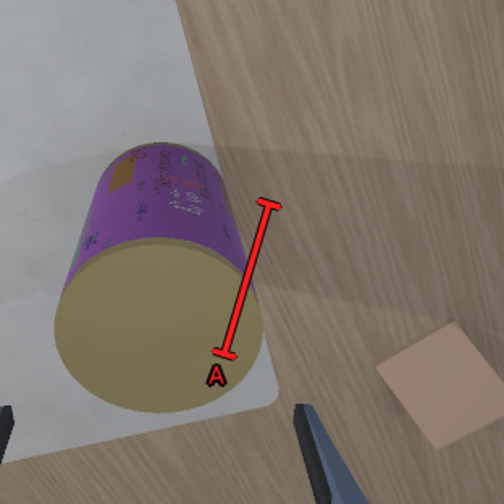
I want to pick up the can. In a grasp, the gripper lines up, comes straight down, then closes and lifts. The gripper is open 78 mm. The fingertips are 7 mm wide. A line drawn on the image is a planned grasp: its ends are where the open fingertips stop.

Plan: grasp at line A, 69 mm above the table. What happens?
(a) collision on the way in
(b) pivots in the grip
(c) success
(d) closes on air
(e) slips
e
